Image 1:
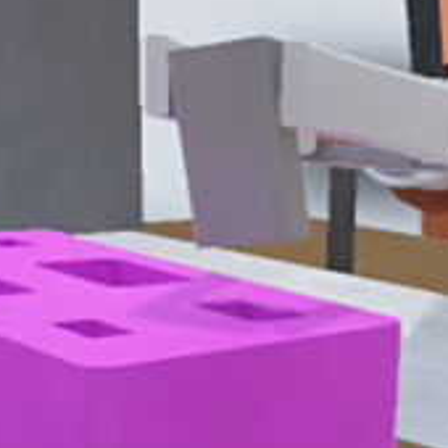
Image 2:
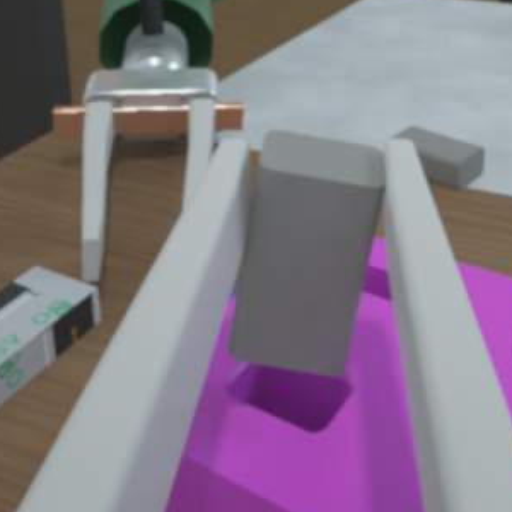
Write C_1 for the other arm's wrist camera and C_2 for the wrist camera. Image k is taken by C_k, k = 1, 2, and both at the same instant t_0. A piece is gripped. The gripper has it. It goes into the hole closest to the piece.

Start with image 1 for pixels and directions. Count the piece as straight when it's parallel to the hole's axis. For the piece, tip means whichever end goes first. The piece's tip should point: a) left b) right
a
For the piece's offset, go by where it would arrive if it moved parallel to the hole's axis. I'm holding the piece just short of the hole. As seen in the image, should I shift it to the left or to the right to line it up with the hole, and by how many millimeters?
To the left, 1.1 mm
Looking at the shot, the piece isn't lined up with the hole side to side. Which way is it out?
Right
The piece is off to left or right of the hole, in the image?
Right
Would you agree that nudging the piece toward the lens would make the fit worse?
No
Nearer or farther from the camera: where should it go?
nearer
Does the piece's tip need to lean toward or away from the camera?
It needs to lean away from the camera.
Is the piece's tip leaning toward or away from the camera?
It's leaning toward the camera.
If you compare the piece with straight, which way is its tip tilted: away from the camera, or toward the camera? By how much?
Toward the camera, 7 degrees
